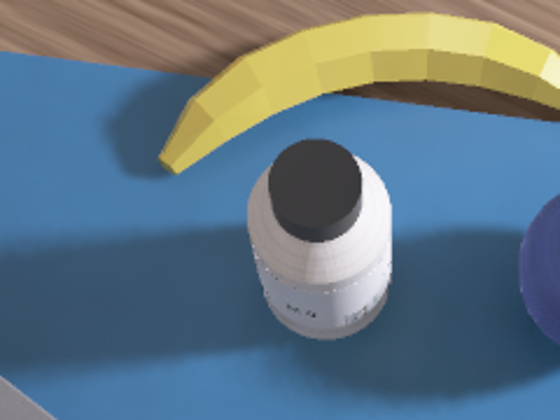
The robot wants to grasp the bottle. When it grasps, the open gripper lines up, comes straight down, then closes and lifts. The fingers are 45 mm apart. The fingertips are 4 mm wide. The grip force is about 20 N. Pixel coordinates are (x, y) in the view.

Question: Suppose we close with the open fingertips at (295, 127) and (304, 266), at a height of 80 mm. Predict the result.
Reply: It's held firmly, and lifts cleanly.
